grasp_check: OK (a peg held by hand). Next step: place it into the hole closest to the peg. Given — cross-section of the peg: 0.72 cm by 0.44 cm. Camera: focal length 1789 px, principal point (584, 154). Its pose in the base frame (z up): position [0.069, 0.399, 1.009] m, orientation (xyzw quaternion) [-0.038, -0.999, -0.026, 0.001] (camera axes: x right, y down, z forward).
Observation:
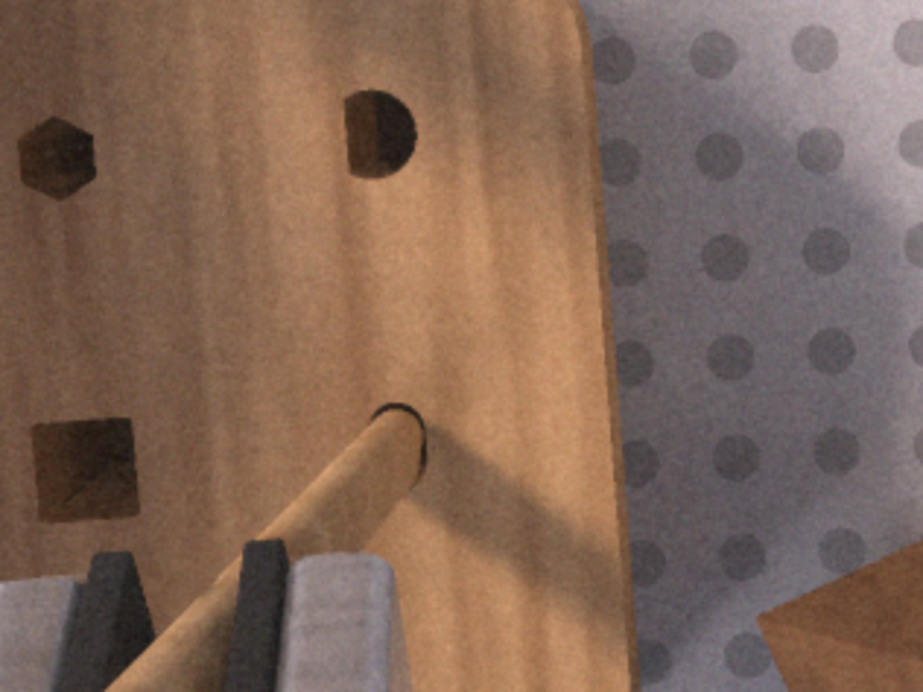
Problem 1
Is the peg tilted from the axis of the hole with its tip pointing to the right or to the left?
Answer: Right
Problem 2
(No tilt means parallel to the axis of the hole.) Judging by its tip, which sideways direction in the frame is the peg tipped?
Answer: Right
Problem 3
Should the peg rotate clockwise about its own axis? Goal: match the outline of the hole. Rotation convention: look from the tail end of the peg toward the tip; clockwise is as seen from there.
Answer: No
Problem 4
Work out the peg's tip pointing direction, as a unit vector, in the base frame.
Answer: [-0.10, 0.00, -1.00]
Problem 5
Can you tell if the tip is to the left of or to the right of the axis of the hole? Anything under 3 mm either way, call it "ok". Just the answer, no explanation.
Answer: ok
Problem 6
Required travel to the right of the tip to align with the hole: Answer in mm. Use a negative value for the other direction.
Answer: 0.0
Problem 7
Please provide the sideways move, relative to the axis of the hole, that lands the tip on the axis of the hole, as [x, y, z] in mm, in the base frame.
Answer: [0.0, 0.0, 0.0]
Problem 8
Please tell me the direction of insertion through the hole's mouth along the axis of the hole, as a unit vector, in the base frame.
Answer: [0.00, 0.00, -1.00]
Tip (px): (395, 450)
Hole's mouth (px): (397, 446)
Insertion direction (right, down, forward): [0.00, -0.05, 1.00]
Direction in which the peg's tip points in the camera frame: [0.09, -0.06, 0.99]
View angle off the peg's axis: 17.0 degrees
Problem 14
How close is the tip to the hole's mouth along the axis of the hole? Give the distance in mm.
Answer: Unclear from nearly end-on: roughly 0 to 6 mm. A look from the side would help.
